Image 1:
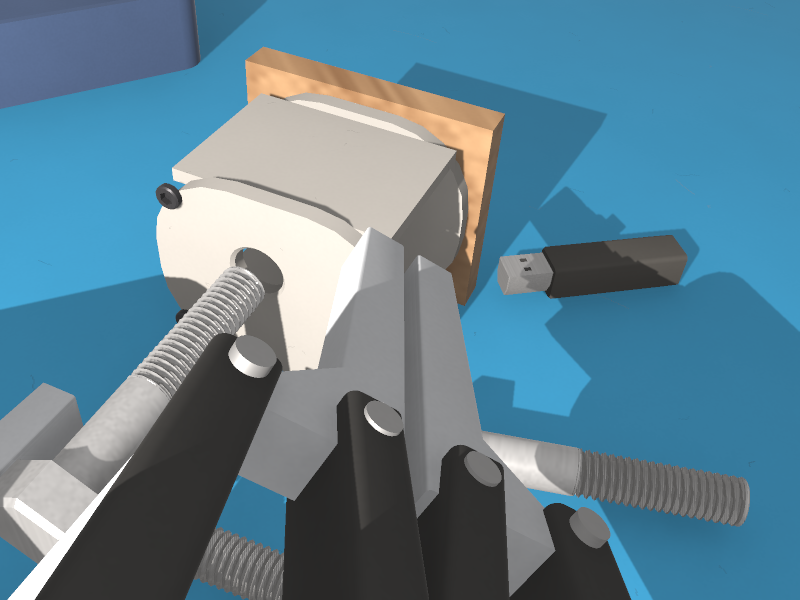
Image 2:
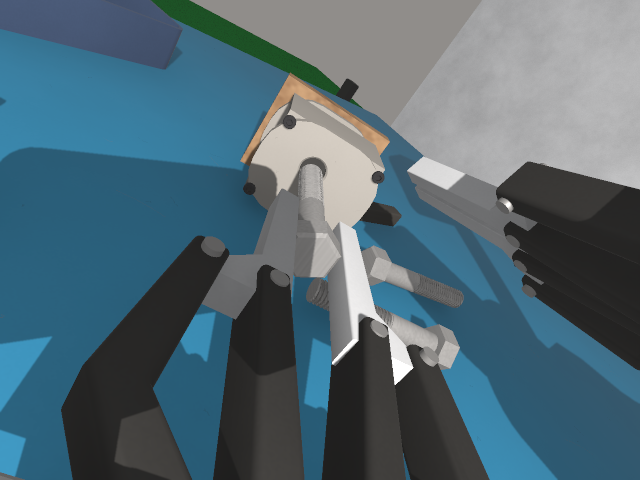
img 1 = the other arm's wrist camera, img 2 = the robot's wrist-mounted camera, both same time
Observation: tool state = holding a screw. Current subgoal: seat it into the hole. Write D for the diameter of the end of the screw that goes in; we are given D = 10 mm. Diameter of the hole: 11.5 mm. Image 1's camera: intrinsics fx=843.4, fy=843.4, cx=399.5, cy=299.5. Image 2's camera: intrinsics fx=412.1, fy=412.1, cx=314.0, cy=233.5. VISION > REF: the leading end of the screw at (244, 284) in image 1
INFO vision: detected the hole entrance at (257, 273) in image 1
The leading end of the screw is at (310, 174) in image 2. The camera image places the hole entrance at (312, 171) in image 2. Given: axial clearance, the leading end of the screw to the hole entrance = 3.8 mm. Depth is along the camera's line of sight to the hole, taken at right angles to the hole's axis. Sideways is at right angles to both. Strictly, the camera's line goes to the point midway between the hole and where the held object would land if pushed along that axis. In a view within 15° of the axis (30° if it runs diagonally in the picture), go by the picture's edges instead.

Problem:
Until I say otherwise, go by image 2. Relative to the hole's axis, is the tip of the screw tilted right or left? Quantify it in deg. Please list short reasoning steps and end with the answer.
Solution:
Tip at (310, 174)
50 mm back along its center line: (310, 233)
If it were straight, that would be at (308, 231)
The difference has a component of 2.4 px right
At about 3.12 px/mm, that's 2.4 / 3.12 = 0.8 mm
Its back end leans asin(0.8 / 50) = 1° that way, so its tip points left
Answer: Left, 1°

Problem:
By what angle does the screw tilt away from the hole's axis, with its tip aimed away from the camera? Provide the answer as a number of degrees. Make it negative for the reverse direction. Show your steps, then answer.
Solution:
If it were straight, the screw would be seen about 21° from end-on
It's seen about 22° from end-on
Its back end leans 22 - 21 = 1° away from the camera, so its tip points towards the camera
Answer: -1
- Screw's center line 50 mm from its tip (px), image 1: (86, 467)
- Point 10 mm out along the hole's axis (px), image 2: (312, 179)
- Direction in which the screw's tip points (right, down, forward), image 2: [-0.01, -0.50, 0.86]
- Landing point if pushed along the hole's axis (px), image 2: (310, 171)
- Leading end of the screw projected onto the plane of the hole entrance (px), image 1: (254, 273)

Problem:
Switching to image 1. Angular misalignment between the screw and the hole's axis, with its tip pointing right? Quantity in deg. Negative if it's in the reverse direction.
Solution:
-1

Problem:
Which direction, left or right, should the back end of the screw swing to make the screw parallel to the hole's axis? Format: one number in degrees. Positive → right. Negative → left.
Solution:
-1
